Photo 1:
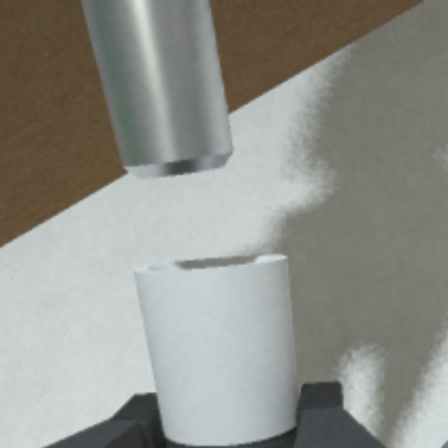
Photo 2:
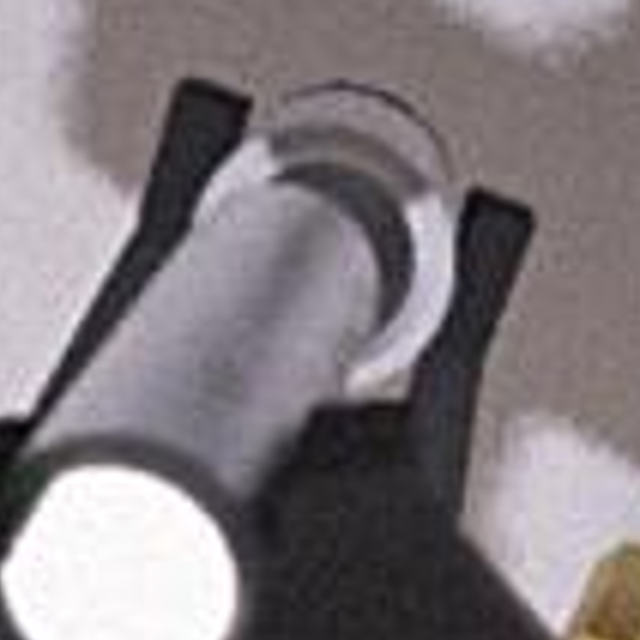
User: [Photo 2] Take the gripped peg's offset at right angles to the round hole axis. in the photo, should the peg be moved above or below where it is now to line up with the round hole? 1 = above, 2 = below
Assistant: 2
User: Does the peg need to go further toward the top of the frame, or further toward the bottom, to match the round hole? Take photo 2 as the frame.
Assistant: Further toward the bottom
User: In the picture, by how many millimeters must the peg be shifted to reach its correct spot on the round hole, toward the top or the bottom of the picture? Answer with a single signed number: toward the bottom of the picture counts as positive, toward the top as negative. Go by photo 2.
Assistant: +1.2 mm
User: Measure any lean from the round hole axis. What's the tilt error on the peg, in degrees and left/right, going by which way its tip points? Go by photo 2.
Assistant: 4° right
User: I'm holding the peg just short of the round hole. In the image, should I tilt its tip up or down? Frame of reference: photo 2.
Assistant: Down
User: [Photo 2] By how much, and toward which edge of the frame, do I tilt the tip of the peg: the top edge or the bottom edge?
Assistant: 5° toward the bottom edge
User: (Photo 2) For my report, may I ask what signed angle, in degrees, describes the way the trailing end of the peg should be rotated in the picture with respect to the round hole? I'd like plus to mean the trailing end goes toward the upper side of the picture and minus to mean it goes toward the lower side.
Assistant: +5°
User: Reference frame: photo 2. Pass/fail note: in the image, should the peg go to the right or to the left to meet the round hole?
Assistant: To the right
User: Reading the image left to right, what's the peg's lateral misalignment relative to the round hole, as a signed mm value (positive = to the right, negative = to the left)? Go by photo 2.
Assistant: -2.4 mm
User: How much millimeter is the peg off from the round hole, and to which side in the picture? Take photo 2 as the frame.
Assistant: 2.4 mm to the left
